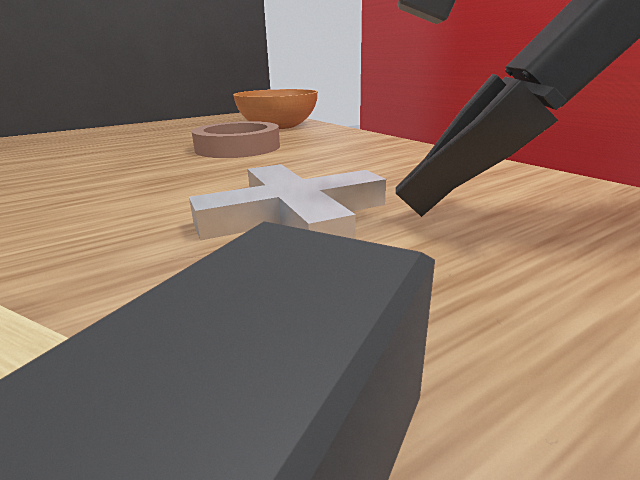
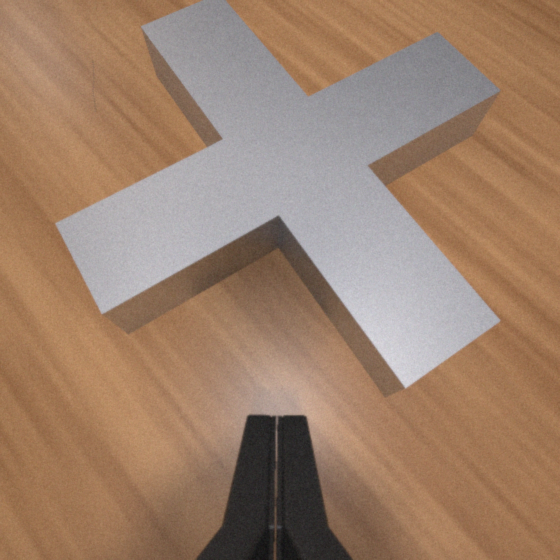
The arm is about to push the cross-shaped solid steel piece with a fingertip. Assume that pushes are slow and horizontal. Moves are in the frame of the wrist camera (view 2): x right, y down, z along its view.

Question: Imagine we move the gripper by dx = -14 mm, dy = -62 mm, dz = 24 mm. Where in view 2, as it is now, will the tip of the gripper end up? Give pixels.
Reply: (226, 202)

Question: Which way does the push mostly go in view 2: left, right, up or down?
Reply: up

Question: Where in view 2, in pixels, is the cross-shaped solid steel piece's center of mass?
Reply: (293, 173)

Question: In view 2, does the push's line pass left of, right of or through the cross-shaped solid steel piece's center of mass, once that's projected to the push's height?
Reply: Left of it

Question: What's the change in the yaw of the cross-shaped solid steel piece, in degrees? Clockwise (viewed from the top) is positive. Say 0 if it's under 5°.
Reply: 17

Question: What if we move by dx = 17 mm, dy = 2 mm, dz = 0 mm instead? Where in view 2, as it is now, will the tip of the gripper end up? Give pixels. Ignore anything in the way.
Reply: (349, 466)

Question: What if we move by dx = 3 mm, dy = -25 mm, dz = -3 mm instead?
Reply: (292, 349)
